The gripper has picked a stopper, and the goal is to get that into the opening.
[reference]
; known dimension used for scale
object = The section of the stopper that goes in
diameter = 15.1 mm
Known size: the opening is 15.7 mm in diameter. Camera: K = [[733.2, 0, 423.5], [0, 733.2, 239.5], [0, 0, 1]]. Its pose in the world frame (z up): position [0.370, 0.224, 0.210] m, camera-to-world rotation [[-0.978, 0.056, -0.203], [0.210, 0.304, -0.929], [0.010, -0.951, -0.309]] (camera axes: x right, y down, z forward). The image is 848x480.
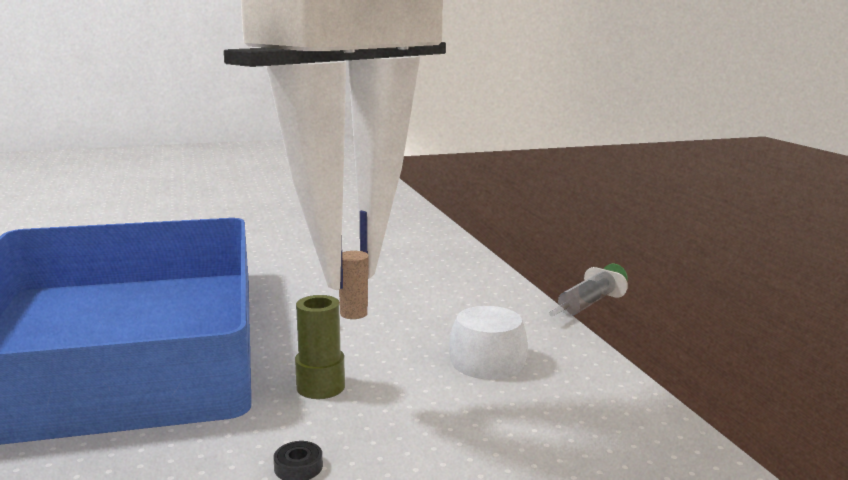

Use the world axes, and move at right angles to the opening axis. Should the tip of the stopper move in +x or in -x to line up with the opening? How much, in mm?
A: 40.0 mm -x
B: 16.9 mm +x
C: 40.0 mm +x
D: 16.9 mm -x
B
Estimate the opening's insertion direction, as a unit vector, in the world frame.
[0.00, 0.00, -1.00]
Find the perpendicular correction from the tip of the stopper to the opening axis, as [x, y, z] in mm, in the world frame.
[16.9, -26.3, 0.0]
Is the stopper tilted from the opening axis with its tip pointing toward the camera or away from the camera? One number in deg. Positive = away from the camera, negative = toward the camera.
0
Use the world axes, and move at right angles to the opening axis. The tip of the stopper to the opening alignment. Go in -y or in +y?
-y
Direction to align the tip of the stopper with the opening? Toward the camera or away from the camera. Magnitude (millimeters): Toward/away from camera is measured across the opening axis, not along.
24.7 mm away
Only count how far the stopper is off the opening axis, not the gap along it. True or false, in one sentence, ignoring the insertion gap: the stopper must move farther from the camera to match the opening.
True, it must move farther from the camera.
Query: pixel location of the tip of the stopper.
(353, 313)
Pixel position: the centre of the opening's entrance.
(317, 302)
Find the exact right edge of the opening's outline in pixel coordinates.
(332, 302)
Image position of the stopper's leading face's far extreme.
(353, 308)
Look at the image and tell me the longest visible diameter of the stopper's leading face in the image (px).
27
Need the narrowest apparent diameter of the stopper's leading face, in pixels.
11
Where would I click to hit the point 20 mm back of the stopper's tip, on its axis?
(353, 277)
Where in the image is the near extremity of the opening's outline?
(317, 308)
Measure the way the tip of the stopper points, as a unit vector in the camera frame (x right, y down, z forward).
[-0.01, 0.95, 0.31]
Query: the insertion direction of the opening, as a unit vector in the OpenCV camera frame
[-0.01, 0.95, 0.31]
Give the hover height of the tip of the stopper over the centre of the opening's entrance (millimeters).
3.5
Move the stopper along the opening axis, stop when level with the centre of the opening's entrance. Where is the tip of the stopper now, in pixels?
(354, 319)
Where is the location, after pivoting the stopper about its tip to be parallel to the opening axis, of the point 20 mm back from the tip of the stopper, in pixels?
(353, 277)
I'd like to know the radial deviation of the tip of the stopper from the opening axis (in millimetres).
31.2
